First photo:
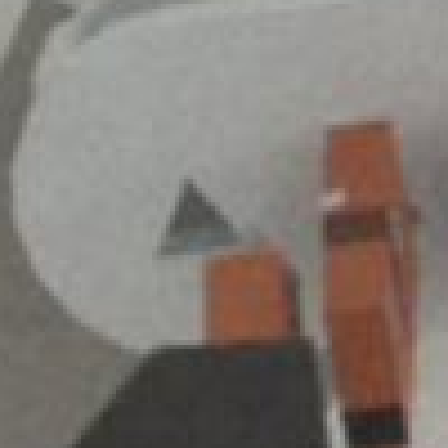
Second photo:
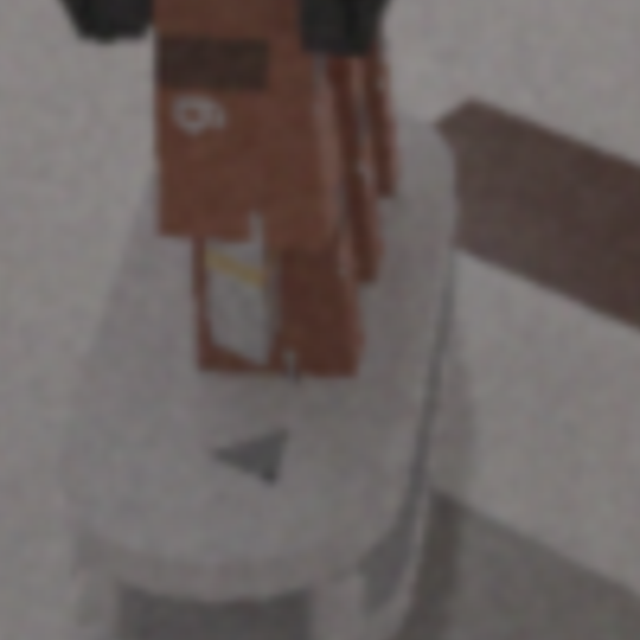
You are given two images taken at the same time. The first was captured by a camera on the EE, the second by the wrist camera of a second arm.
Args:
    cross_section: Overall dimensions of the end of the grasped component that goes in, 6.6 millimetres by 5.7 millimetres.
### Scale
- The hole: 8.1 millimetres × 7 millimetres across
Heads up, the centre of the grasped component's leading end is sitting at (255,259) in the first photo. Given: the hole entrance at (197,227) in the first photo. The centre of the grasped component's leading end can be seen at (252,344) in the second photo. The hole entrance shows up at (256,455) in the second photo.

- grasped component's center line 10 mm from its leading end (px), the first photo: (255,324)
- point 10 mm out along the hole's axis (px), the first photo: (186,286)
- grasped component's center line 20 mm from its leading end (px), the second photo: (243,147)
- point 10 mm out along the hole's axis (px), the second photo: (247,366)
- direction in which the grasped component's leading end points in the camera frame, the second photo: [0.05, 0.82, 0.56]
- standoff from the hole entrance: 8.3 mm
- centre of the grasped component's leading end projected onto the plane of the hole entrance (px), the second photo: (259,417)
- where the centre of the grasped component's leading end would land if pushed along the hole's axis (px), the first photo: (261,212)
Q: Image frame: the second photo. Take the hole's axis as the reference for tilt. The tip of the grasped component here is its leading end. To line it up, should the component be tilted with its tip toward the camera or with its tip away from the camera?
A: Tilt it 2.9° with its tip away from the camera.
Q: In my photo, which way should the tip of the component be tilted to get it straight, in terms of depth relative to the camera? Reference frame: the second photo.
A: Away from the camera
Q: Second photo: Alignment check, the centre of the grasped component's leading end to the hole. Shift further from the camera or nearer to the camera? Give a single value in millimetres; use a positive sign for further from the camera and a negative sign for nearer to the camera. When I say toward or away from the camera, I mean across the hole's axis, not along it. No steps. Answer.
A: -5.5
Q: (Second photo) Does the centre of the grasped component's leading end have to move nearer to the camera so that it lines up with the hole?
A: yes
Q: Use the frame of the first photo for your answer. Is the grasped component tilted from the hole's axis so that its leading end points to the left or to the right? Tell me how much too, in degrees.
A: 3.8 degrees left
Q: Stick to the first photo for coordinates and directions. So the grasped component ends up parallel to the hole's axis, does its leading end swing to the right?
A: yes
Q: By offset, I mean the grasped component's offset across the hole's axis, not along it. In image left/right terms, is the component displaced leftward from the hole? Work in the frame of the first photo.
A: No
